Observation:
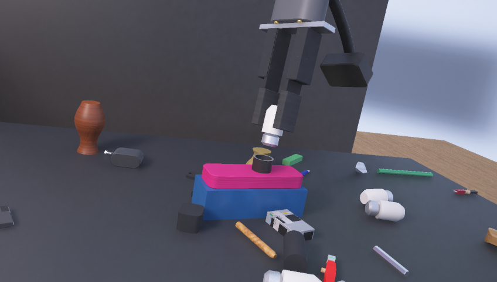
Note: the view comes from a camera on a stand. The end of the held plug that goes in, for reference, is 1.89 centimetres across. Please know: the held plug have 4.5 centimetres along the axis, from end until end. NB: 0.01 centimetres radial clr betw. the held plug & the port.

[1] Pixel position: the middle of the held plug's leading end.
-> x=268, y=146

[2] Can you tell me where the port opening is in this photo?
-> x=263, y=157

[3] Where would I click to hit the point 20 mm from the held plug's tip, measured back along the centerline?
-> x=272, y=128

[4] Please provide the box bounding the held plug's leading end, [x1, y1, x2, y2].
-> [263, 144, 274, 147]

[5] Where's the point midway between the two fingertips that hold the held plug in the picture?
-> x=272, y=127

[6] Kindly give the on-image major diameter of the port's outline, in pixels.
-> 17 px

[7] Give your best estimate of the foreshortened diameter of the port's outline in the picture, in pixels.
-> 5 px

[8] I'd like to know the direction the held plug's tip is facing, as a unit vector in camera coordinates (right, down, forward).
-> [-0.23, 0.97, 0.02]

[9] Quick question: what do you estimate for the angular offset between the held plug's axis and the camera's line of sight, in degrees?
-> 89 degrees

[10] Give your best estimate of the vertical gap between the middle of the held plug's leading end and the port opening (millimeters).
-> 13.4 mm

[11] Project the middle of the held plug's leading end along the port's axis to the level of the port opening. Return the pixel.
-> x=266, y=157

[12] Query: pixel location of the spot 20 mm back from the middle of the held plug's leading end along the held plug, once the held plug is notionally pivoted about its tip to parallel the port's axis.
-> x=272, y=128

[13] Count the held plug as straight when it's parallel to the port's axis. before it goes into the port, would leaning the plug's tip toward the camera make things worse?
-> yes

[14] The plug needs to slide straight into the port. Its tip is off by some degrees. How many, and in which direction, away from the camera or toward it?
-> 14 degrees, toward the camera.

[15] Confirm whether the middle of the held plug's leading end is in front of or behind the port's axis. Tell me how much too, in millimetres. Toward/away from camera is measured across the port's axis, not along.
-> Hard to tell from this view: somewhere between 10.0 mm in front and 6.0 mm behind. I'd look again from closer, or from another side.
